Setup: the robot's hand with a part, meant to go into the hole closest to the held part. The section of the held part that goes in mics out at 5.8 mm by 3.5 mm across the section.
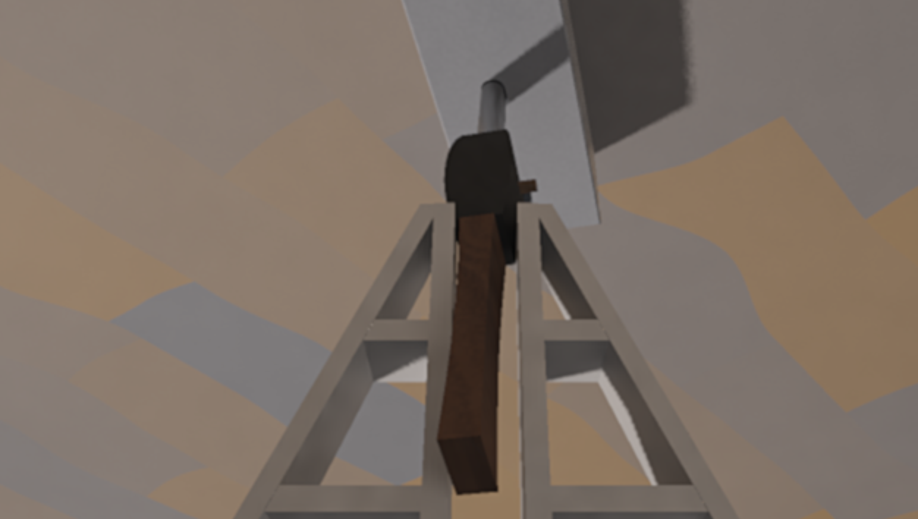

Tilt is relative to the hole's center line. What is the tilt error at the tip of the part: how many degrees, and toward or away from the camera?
7° away from the camera
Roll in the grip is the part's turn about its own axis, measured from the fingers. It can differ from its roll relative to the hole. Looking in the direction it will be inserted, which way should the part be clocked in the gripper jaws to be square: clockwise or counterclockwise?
Clockwise
